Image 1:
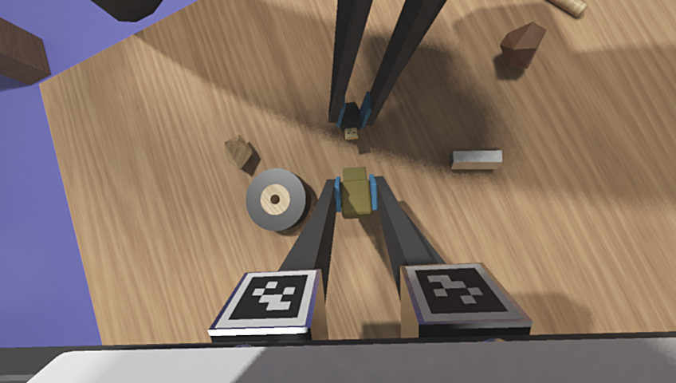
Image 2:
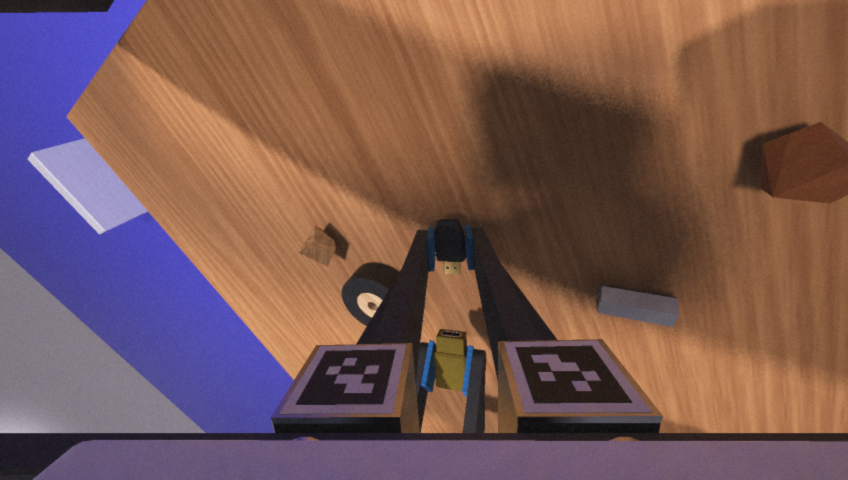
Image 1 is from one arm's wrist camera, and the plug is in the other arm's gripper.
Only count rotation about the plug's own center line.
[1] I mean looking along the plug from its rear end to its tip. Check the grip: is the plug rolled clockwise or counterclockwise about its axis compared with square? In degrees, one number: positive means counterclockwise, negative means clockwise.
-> -17
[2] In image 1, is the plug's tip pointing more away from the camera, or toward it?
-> toward
